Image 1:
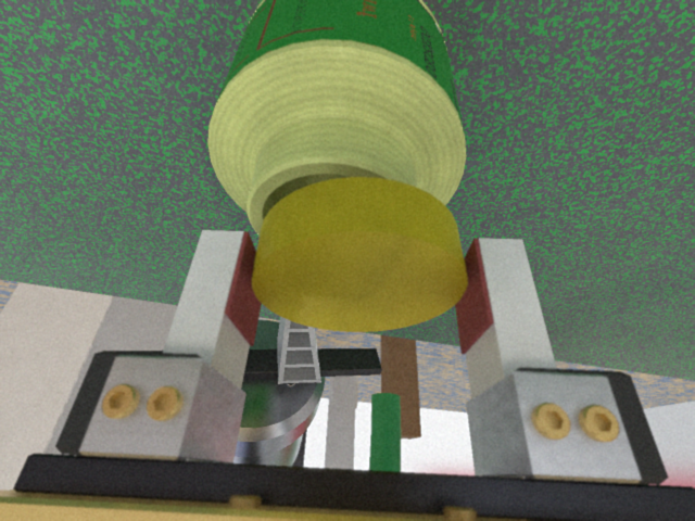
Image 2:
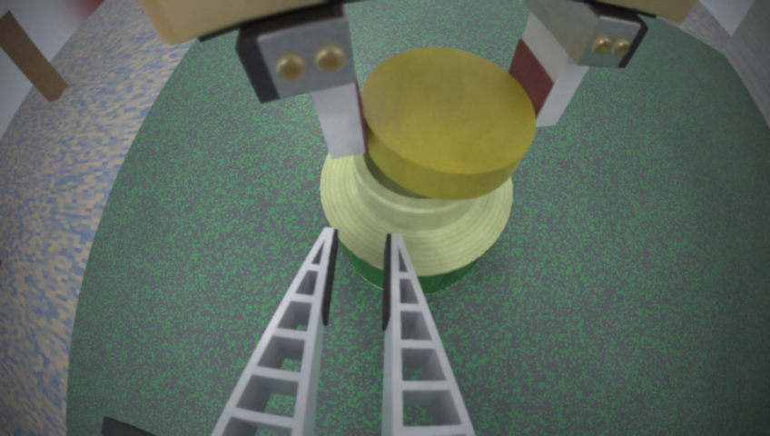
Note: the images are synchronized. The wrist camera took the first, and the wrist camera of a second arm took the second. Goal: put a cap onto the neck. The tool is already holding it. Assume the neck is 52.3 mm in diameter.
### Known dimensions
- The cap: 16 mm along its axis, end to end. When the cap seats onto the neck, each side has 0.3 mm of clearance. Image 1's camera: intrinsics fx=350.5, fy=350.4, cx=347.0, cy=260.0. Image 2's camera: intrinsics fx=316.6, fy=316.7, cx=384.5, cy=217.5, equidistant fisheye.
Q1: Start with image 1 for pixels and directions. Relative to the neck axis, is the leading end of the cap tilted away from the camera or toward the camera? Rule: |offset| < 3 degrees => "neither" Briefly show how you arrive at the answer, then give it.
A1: If it were straight, the cap would be seen about 56° from end-on
It's seen about 55° from end-on
Its tail end leans 56 - 55 = 1° toward the camera, so its leading end points away from the camera
So: neither

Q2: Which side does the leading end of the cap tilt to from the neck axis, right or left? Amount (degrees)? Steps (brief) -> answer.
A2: Leading end at (358, 246)
10 mm back along its center line: (358, 276)
If it were straight, that would be at (357, 276)
The difference has a component of 1.3 px right
At about 3.59 px/mm, that's 1.3 / 3.59 = 0.4 mm
Its tail end leans asin(0.4 / 10) = 2° that way, so its leading end points left
So: Left, 2 degrees

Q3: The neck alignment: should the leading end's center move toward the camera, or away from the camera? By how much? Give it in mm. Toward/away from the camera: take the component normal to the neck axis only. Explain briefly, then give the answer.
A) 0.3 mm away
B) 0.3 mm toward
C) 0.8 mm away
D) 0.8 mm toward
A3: Image 1: leading end at (358, 246), neck at (332, 225)
Image 2: leading end at (444, 129), neck at (421, 147)
Let g be the gap along the axis, d the offset away from image 1's camera, and s the offset to the right in image 1
s ≈ 8.0 mm
In image 1 it looks 5.5 mm out along the axis: 0.79 g + 0.61 d - 0.03 s = 5.5
In image 2 it looks 7.2 mm out along the axis: 0.6 g - 0.77 d + 0.23 s = 7.2
Solving: g = 7.9 mm, d = -0.8 mm
So: C

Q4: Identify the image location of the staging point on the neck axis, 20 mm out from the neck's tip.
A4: (327, 282)

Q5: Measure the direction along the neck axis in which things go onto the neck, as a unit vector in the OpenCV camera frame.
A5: [0.04, -0.85, 0.53]

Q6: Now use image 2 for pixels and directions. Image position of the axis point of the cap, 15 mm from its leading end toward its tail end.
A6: (451, 99)

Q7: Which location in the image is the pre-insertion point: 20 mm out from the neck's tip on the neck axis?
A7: (424, 110)

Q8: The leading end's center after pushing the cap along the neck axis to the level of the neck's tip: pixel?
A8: (441, 143)

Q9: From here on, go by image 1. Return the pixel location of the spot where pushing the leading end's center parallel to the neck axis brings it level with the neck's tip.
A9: (359, 225)

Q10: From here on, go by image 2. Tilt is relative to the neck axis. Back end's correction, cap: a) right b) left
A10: b

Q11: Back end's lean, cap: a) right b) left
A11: a
